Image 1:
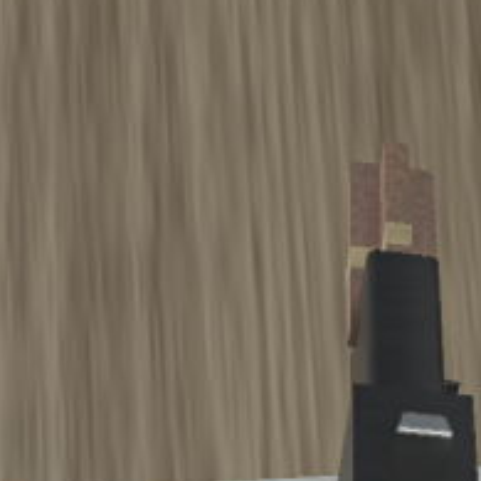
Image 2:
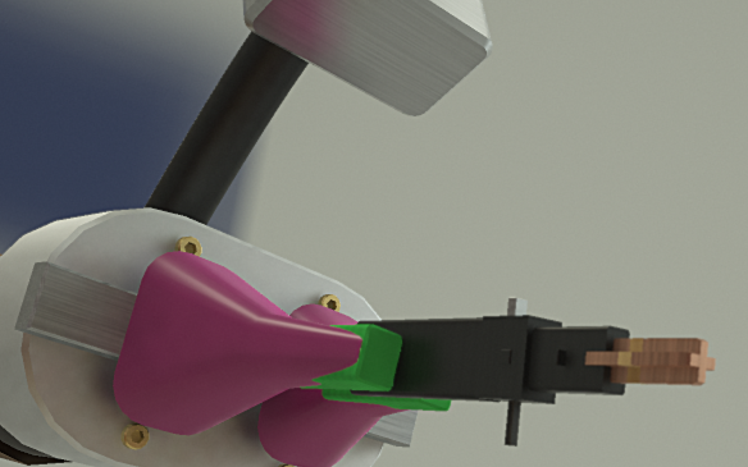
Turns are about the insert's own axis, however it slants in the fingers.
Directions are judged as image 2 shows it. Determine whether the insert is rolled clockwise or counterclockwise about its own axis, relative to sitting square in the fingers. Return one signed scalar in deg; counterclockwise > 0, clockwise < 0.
10

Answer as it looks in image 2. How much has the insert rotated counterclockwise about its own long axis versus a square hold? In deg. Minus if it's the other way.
10
